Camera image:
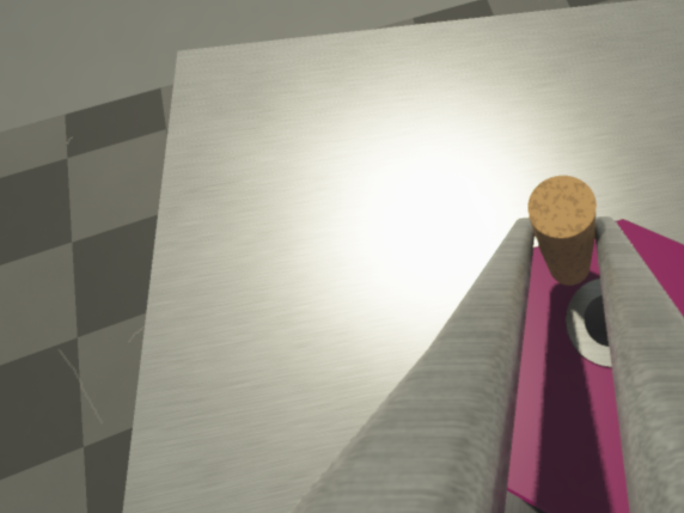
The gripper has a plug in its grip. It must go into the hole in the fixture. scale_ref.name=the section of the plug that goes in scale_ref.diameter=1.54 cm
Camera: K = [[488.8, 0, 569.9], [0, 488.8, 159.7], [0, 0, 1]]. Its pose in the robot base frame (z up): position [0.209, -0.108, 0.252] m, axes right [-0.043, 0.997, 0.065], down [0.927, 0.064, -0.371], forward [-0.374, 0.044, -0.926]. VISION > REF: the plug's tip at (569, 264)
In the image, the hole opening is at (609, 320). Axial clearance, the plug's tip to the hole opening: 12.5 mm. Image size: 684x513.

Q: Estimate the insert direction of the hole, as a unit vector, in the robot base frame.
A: [0.21, 0.00, -0.98]
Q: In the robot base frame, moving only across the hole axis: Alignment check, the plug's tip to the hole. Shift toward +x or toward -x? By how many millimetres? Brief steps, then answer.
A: Move to the right ≈ 16.9 mm, along [0.28, 0.96, 0.06]
Move away from the viewer ≈ -8.0 mm, along [-0.94, 0.29, -0.20]
x: 16.9 × 0.28 + -8.0 × -0.94 = 12.3 mm
Answer: +x, 12.3 mm
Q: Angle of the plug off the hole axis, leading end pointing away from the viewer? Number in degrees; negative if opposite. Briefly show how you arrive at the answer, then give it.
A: Leading end at (569, 264)
30 mm back along its center line: (564, 224)
If it were straight, that would be at (577, 219)
The difference has a component of 8.5 px toward the viewer
At about 3.53 px/mm, that's 8.5 / 3.53 = 2.4 mm
Its back end leans asin(2.4 / 30) = 5° that way, so its leading end points away from the viewer
Answer: 5
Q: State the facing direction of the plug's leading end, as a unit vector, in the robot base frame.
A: [0.16, 0.11, -0.98]
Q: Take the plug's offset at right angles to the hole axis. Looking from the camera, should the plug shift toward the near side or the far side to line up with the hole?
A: Near side
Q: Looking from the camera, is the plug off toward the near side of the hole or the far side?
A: Far side
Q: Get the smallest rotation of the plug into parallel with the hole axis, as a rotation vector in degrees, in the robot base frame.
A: [-6, -3, -1]
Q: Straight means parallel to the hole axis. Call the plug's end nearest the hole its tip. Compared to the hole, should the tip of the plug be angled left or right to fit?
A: Left.
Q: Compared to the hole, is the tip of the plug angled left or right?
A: Right.
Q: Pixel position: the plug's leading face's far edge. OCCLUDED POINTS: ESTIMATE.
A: (575, 245)
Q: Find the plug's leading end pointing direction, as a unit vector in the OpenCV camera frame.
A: [0.04, 0.52, 0.85]
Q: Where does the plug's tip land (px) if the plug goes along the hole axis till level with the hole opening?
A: (566, 279)
